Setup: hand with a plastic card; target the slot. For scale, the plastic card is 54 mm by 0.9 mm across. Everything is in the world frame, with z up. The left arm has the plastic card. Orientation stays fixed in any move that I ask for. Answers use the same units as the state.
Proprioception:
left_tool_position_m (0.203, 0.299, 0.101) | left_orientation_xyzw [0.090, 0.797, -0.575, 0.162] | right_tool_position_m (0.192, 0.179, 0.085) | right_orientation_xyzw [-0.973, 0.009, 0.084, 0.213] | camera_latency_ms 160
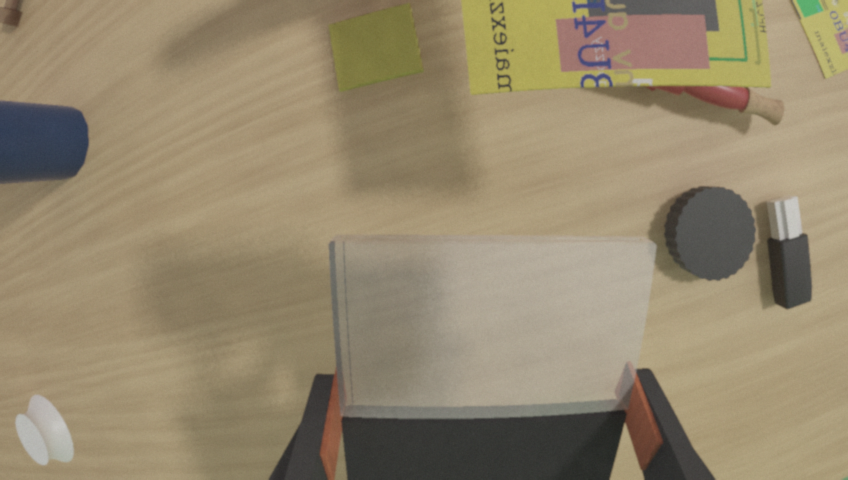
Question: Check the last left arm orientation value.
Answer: [0.090, 0.797, -0.575, 0.162]

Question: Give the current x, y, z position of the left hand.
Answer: (0.203, 0.299, 0.101)

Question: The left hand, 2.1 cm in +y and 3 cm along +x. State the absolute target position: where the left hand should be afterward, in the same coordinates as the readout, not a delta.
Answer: (0.233, 0.320, 0.101)
